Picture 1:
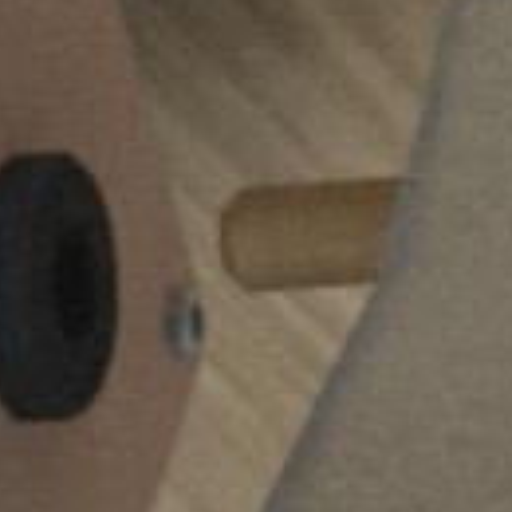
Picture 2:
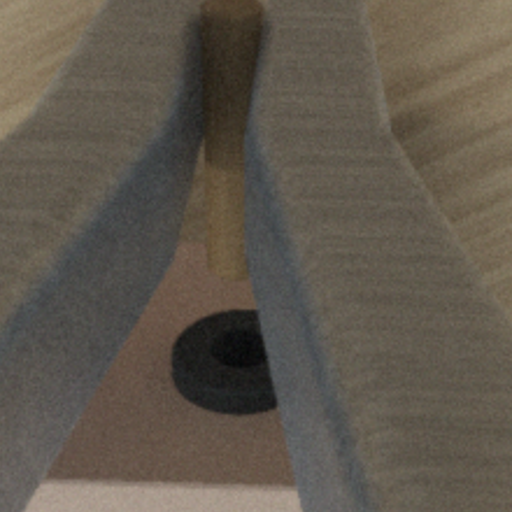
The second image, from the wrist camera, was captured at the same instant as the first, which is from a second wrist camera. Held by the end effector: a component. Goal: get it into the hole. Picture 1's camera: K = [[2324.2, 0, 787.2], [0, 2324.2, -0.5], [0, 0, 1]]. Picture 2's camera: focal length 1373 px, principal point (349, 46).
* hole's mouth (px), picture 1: (75, 284)
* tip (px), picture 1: (229, 241)
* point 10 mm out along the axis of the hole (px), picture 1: (272, 270)
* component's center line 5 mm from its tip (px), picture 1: (326, 234)
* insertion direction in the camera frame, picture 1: [-1.00, 0.07, 0.05]
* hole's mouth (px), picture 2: (241, 348)
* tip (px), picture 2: (235, 270)
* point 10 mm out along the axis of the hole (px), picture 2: (241, 260)
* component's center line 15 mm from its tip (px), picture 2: (233, 130)
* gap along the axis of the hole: 7.6 mm
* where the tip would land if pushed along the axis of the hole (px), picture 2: (236, 336)
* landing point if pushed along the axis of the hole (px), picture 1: (81, 251)

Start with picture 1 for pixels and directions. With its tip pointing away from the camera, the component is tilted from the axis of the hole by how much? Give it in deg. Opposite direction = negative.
0.2

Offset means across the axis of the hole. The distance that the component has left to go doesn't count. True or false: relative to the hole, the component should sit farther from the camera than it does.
False

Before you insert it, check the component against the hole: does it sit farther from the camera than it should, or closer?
Farther
